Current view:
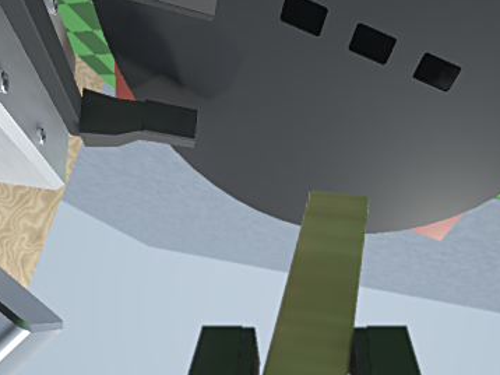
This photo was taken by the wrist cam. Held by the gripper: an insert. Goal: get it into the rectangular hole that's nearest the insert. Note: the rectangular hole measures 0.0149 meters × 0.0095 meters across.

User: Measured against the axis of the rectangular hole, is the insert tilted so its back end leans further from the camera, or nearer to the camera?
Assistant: nearer
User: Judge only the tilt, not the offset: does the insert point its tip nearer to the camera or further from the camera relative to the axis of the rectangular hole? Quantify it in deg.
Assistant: further, 3 degrees
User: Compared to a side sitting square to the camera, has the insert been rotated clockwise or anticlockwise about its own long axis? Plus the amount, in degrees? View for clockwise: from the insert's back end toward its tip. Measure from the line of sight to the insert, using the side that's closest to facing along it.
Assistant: anticlockwise, 5 degrees
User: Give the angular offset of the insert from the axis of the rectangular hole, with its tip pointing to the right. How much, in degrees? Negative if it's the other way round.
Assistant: 2
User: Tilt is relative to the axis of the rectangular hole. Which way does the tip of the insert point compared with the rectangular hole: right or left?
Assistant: Right
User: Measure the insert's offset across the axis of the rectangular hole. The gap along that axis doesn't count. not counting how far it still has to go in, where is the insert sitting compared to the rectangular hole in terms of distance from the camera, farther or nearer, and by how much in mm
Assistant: farther, 4.4 mm
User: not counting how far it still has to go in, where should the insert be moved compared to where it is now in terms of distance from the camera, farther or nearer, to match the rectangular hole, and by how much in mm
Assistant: nearer, 4.4 mm
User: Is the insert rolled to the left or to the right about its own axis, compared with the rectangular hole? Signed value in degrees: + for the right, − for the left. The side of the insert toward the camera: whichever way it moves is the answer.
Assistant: -19
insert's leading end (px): (338, 208)
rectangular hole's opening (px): (372, 44)
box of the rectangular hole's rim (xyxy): [347, 21, 397, 66]
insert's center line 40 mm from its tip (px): (313, 339)
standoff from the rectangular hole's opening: 82.6 mm
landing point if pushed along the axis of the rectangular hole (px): (357, 57)
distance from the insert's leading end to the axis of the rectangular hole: 6.4 mm
